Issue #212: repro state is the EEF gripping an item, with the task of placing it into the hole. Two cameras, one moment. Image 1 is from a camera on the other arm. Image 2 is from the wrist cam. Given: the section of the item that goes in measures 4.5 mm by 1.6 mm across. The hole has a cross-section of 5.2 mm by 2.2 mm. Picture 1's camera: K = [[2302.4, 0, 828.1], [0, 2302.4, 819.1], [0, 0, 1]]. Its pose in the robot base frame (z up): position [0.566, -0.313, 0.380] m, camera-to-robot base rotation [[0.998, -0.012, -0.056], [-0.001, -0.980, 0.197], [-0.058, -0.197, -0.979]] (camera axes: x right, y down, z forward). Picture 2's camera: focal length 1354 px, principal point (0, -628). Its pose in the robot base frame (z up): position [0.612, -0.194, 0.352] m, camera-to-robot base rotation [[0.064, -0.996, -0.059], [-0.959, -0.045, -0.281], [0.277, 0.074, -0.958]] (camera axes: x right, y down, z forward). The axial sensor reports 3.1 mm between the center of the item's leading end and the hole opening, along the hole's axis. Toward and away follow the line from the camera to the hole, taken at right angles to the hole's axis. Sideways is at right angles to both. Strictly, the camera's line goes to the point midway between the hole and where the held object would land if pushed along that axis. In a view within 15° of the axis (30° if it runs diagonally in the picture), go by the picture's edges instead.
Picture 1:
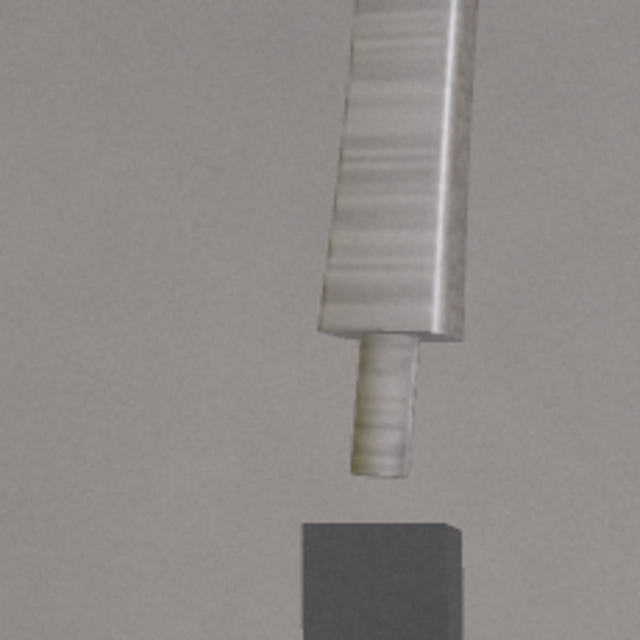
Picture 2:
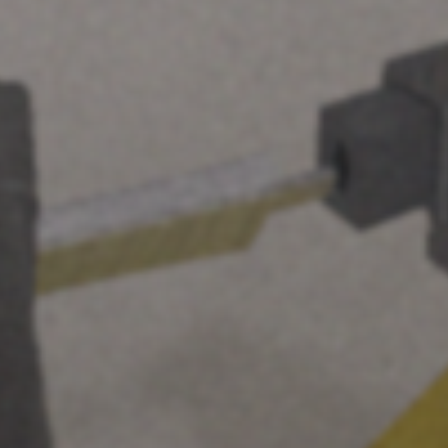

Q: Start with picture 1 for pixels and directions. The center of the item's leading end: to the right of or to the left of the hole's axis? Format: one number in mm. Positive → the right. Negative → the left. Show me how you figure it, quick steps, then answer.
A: Tip at (379, 476), hole at (383, 527)
Gap along the axis ≈ 3.1 mm
Pushed straight in, it lands at (379, 525)
Its miss has a component of 3.7 px to the left
Scale that way ≈ 15.97 px/mm
Offset = 3.7 / 15.97 = 0.2 mm
Answer: -0.2
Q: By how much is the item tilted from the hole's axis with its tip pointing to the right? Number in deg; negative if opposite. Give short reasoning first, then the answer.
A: Tip at (379, 476)
20 mm back along its center line: (404, 157)
If it were straight, that would be at (375, 156)
The difference has a component of 28.8 px to the right
At about 16.19 px/mm, that's 28.8 / 16.19 = 1.8 mm
Its rear end leans asin(1.8 / 20) = 5° that way, so its tip points to the left
Answer: -5
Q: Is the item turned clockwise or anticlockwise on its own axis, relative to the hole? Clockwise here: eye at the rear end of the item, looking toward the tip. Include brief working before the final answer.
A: Across its tip, its midline runs from (351, 474) to (407, 477)
Matched to the hole, that would run from (344, 473) to (413, 479)
So it's rolled about 26° clockwise
Answer: Clockwise
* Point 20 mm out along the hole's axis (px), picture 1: (379, 210)
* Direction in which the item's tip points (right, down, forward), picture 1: [-0.09, 0.99, 0.06]
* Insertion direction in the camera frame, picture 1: [0.00, 1.00, 0.06]
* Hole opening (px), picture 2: (338, 168)
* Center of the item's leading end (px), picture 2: (323, 184)
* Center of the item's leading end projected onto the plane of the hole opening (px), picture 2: (347, 175)
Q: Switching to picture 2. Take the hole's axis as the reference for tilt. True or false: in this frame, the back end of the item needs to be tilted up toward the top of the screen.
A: False
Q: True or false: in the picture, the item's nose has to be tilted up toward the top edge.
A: True
